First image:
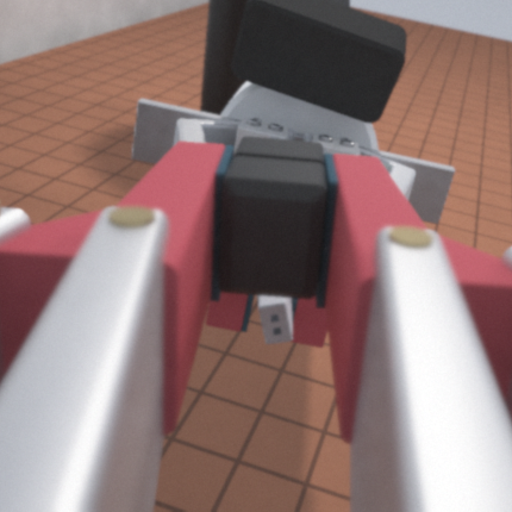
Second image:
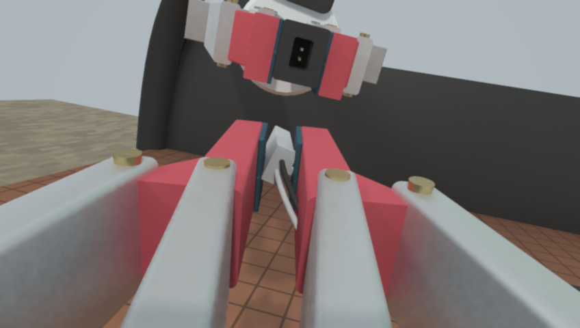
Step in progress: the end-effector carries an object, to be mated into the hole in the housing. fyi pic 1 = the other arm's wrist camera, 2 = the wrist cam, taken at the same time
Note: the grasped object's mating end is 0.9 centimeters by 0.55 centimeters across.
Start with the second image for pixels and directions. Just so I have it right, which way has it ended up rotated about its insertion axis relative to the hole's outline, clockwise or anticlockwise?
Clockwise
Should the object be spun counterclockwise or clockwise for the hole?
Counterclockwise
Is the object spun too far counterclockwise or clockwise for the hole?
Clockwise
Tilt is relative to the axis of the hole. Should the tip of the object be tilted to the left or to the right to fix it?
The tip should be tilted to the right.
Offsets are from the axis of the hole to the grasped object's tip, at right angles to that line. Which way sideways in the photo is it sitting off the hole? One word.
left
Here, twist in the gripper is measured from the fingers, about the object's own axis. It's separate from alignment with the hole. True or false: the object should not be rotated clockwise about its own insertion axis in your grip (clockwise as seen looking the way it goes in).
True
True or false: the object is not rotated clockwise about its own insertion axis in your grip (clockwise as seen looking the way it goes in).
False
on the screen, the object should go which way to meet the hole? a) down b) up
b
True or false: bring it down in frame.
False
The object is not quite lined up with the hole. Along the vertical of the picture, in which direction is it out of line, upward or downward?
Downward
